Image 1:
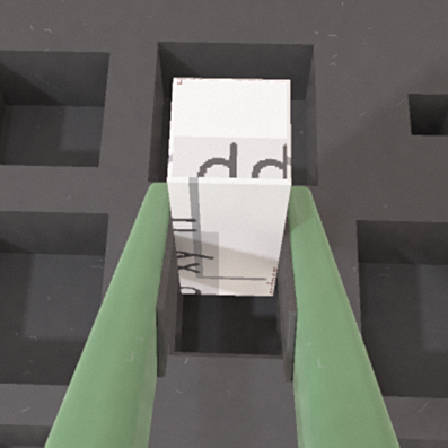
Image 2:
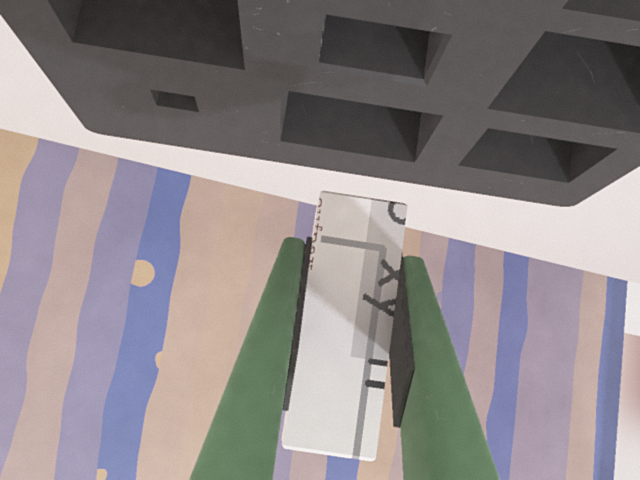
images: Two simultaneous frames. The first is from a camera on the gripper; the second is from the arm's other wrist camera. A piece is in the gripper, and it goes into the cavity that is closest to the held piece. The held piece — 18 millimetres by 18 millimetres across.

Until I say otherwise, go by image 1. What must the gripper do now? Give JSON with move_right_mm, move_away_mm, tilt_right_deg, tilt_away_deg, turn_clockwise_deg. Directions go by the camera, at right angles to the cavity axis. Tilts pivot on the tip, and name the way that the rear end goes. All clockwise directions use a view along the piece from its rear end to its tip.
{"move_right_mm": 0.7, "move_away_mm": 2.3, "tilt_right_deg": 0, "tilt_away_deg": 0, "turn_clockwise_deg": 0}
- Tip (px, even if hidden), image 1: (228, 253)
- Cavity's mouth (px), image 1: (230, 299)
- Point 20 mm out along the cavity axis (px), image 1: (231, 271)
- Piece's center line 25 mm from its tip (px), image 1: (229, 201)
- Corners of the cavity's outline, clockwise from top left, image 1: (179, 248), (283, 251), (283, 354), (174, 350)
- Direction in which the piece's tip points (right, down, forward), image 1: [0.03, 0.44, 0.90]
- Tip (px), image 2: (359, 206)
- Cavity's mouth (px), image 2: (377, 52)
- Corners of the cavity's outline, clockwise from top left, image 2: (324, 16), (445, 36), (422, 83), (318, 66)
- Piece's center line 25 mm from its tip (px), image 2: (343, 321)
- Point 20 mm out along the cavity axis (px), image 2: (365, 136)
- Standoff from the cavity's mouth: 36.6 mm
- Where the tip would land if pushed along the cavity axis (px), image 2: (381, 49)
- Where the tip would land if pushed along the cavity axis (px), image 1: (226, 308)
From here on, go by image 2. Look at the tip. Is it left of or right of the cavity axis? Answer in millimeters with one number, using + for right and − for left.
+0.9
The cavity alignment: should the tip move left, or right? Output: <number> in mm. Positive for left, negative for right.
+0.9
